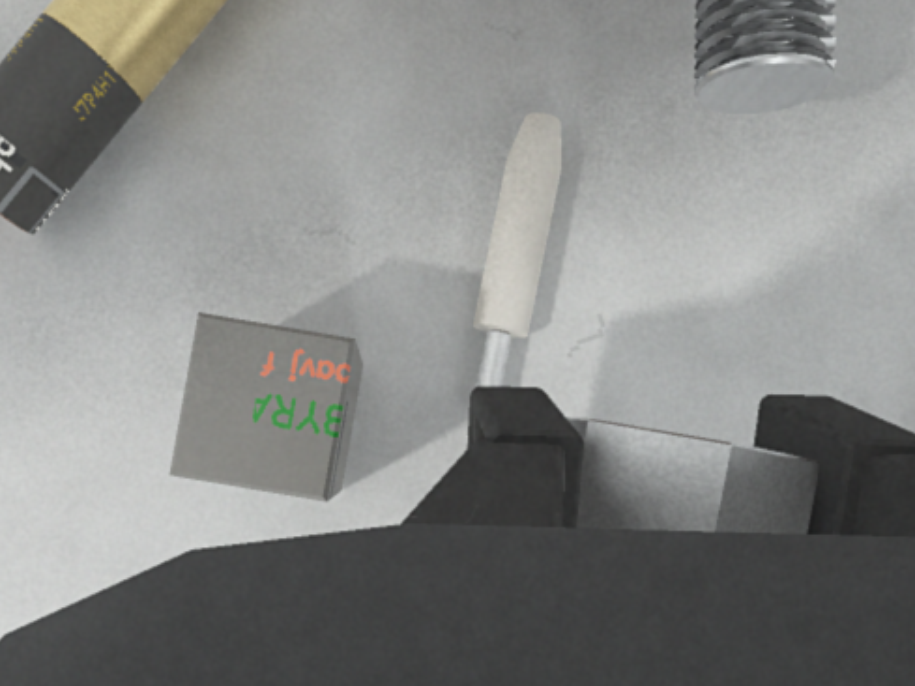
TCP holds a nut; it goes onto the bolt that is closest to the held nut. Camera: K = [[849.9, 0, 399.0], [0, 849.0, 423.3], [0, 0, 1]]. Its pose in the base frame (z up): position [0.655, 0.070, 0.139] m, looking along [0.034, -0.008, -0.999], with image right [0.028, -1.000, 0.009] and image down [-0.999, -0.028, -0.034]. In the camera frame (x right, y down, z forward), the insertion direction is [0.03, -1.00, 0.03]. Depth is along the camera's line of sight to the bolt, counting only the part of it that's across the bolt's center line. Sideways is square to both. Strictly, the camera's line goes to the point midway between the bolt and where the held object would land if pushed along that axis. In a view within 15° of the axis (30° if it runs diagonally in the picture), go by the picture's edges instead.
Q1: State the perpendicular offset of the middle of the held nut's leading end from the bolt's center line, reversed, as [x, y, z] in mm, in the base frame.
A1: [0.0, -9.3, -1.1]

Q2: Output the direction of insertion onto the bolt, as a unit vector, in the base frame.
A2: [1.00, 0.00, 0.00]

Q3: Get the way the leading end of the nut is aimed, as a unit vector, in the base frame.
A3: [0.99, -0.16, 0.05]

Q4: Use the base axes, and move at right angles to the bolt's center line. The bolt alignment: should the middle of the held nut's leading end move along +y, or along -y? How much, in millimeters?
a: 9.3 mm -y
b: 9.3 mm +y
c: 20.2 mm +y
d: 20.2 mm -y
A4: a

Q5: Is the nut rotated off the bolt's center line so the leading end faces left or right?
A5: right

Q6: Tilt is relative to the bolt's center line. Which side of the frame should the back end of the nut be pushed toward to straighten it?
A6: Right

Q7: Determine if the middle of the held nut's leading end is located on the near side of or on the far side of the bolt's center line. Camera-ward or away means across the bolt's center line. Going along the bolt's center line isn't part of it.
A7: near side

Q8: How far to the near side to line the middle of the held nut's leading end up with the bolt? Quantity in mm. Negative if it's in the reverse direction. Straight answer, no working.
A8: -4.3
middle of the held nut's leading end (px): (682, 437)
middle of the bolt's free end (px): (762, 90)
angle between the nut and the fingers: 77°
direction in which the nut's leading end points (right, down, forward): [0.18, -0.98, -0.02]
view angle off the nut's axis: 88°
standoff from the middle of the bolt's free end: 41.9 mm
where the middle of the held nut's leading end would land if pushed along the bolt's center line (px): (688, 84)
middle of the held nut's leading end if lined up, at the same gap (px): (757, 439)
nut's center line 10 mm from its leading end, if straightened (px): (680, 523)
